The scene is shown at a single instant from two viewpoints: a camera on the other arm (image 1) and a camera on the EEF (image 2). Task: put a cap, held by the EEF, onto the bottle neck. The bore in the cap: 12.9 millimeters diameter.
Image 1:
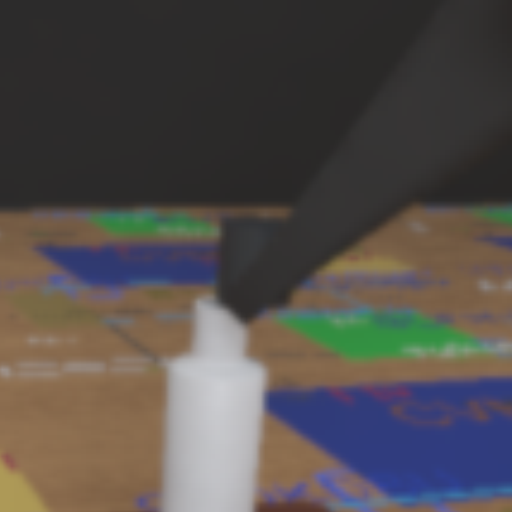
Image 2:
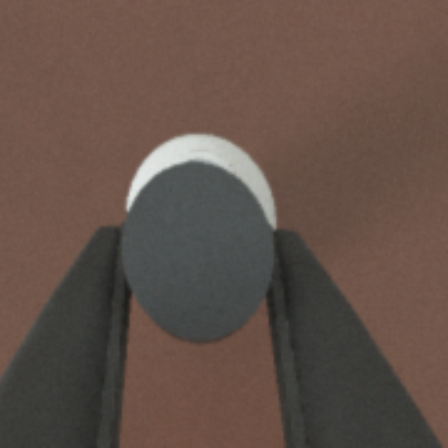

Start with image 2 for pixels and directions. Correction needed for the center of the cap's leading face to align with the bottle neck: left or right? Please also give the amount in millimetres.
0.8 mm right
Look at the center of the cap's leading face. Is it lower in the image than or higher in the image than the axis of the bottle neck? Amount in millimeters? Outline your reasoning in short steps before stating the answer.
Lower end at (197,261), bottle neck at (200,198)
Gap along the axis ≈ 1.2 mm
Pushed straight on, it lands at (197,262)
Its miss has a component of 63.9 px down in the image
Scale that way ≈ 9.0 px/mm
Offset = 63.9 / 9.0 = 7.1 mm
So: 7.1 mm lower
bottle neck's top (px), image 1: (222,303)
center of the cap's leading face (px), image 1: (253,301)
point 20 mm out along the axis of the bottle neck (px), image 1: (229,208)
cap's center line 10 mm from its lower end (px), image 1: (257,254)
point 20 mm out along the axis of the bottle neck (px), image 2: (201,169)
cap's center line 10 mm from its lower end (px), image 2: (197,252)
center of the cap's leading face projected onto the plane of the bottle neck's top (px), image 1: (252,307)
